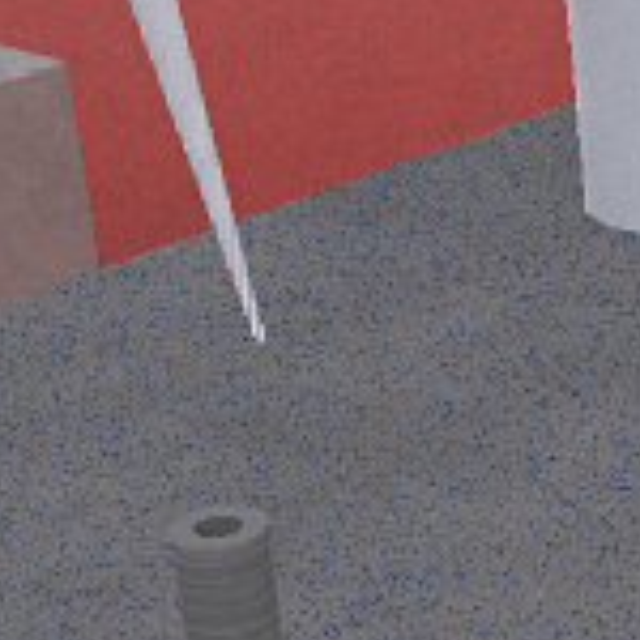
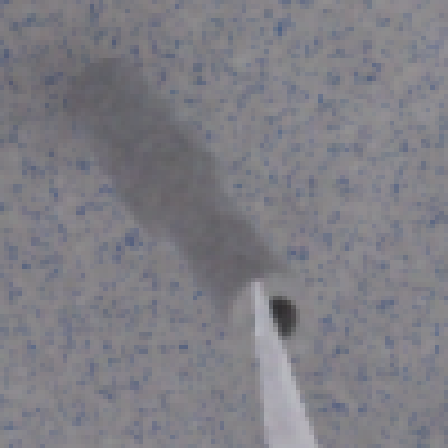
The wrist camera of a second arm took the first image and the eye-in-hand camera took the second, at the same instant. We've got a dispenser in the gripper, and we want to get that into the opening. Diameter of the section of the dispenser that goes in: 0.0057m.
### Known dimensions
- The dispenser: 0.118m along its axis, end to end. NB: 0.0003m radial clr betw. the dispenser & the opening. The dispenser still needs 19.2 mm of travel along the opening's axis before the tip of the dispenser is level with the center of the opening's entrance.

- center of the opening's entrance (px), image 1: (217, 526)
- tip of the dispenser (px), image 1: (261, 341)
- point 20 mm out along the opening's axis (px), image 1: (196, 374)
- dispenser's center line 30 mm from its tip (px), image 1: (187, 108)
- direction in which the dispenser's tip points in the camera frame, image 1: [0.29, 0.90, 0.32]
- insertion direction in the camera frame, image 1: [0.12, 0.91, 0.40]
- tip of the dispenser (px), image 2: (256, 286)
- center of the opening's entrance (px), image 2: (275, 319)
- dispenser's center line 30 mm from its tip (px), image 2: (283, 410)
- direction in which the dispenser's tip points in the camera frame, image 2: [-0.12, -0.55, 0.83]
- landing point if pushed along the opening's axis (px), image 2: (222, 241)
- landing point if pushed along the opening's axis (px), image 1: (279, 484)
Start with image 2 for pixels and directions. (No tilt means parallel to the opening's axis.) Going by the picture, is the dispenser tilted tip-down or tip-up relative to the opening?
tip-up
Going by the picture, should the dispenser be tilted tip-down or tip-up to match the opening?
tip-down
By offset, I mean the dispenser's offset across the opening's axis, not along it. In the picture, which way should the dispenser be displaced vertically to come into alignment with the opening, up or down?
Down
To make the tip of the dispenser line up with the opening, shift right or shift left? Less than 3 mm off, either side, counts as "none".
right
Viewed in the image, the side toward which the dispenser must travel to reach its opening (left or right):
Right
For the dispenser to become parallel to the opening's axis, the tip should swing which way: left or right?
left
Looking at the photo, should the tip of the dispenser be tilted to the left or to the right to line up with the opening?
To the left.
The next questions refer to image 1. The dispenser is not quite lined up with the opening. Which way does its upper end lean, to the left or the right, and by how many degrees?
To the left, 10°
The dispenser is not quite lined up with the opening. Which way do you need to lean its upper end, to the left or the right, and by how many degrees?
To the right, 10°
